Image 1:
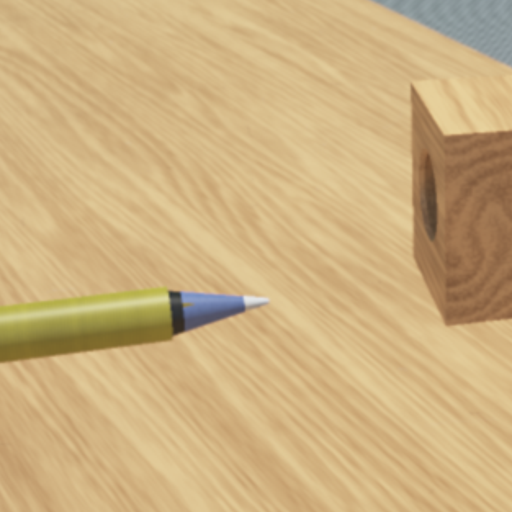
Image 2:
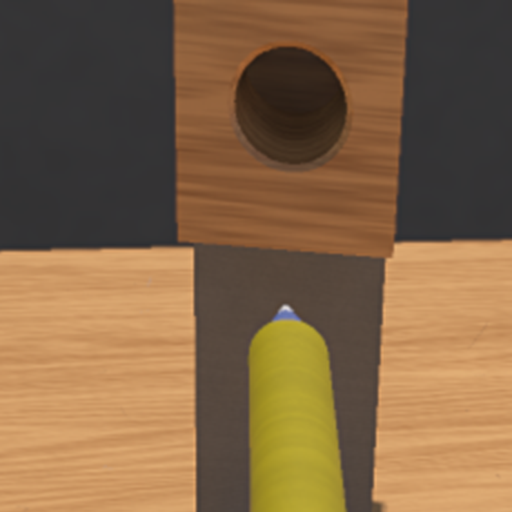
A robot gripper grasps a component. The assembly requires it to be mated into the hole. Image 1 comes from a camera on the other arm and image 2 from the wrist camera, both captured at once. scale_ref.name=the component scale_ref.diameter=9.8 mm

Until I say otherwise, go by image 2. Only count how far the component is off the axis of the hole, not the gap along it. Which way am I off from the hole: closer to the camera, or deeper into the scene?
Deeper into the scene.
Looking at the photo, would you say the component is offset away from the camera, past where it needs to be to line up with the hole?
Yes
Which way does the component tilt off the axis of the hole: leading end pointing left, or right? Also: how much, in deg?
3° left
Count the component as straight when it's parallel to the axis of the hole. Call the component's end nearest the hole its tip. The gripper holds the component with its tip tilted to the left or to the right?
The tip is tilted to the left.
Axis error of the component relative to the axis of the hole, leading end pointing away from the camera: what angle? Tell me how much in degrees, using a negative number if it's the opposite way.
0
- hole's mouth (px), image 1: [427, 195]
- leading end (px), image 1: [268, 301]
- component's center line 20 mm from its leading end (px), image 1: [154, 315]
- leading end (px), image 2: [285, 309]
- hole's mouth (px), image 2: [290, 108]
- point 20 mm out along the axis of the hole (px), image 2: [287, 146]
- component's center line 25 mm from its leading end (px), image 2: [290, 380]
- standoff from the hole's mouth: 0.0298 m
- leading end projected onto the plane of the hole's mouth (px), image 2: [290, 239]
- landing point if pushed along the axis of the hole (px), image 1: [429, 284]
